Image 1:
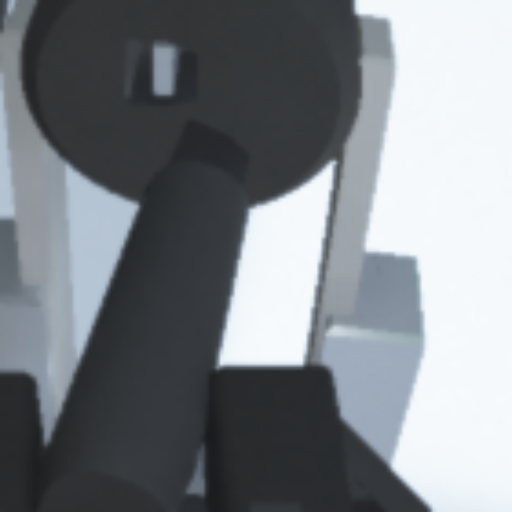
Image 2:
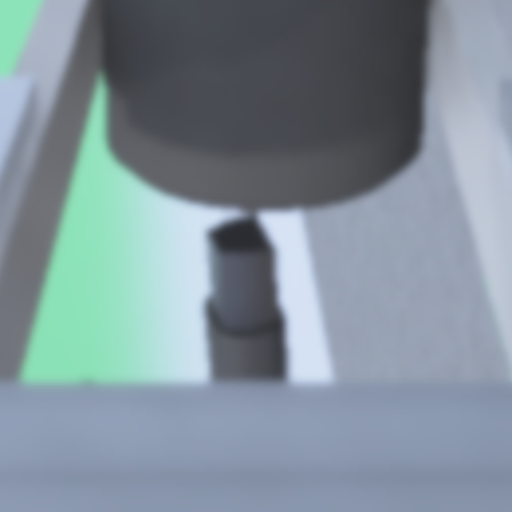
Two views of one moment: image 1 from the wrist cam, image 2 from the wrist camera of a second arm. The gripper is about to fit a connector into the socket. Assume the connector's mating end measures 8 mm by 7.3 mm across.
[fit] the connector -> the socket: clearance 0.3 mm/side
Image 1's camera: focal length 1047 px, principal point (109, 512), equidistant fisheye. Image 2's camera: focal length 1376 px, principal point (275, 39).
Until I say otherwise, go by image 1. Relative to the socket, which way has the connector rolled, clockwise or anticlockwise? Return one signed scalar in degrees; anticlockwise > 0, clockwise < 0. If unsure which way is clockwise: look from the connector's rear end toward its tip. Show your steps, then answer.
Across its tip, its midline runs from (175, 148) to (239, 175)
Matched to the socket, that would run from (172, 158) to (242, 166)
So it's rolled about 18° clockwise
Answer: -18
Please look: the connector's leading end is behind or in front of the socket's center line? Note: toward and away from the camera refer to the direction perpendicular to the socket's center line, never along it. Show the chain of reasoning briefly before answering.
Image 1: tip at (207, 162), socket at (161, 74)
Image 2: tip at (238, 235), socket at (287, 143)
Let g be the gap along the axis, d the offset away from image 1's camera, and s the offset to the right in image 1
s ≈ 6.3 mm
In image 1 it looks 8.0 mm out along the axis: 0.55 g + 0.83 d - 0.04 s = 8.0
In image 2 it looks 11.6 mm out along the axis: 0.92 g + 0.39 d + 0.05 s = 11.6
Solving: g = 11.2 mm, d = 2.5 mm
Answer: behind
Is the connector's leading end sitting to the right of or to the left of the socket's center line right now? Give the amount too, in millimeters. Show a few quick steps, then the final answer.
Tip at (207, 162), socket at (161, 74)
Gap along the axis ≈ 11.1 mm
Pushed straight in, it lands at (215, 103)
Its miss has a component of 57.5 px to the right
Scale that way ≈ 9.06 px/mm
Offset = 57.5 / 9.06 = 6.3 mm
Answer: 6.3 mm right
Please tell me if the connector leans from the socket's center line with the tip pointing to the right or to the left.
right
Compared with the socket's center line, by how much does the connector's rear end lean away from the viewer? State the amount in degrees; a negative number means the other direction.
-11
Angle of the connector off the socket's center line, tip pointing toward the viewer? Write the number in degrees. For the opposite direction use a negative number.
-11
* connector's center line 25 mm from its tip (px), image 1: (169, 290)
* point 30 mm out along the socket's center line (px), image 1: (124, 254)
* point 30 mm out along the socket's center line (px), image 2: (284, 352)
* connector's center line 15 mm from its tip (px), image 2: (245, 326)
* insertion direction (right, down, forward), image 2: [0.01, -0.95, -0.32]
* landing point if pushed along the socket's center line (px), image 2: (238, 153)
